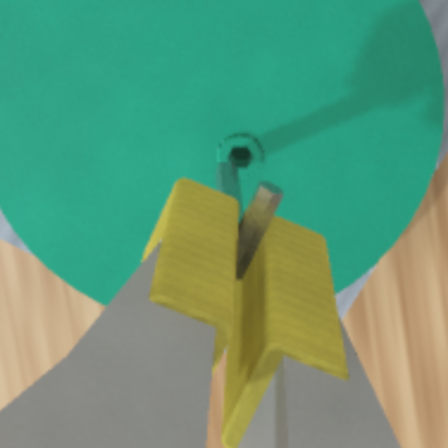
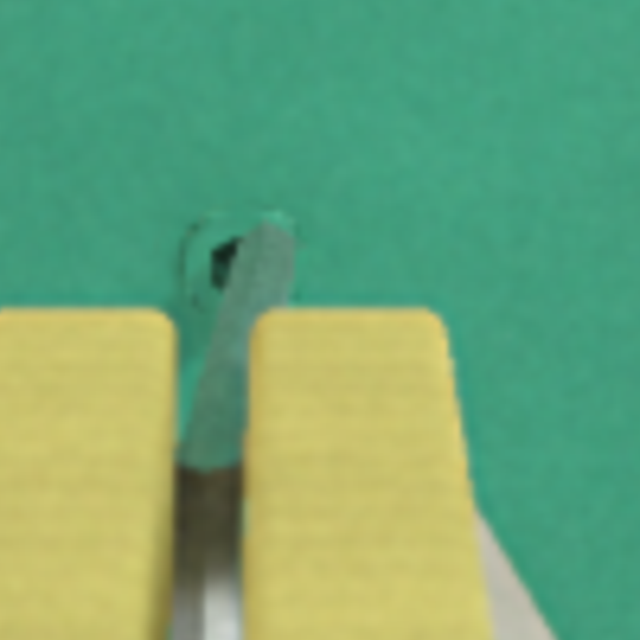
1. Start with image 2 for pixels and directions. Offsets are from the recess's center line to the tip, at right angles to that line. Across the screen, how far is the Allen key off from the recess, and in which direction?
1.6 mm to the right

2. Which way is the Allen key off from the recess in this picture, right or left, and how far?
Right, 1.6 mm

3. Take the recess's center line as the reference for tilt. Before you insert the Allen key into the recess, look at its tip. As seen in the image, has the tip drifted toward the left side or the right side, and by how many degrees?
The right side, 5 degrees

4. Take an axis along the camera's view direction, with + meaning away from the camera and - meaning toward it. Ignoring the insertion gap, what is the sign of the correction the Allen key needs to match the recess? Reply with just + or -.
+

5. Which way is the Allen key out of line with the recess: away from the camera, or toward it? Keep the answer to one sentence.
It is out of line toward the camera.
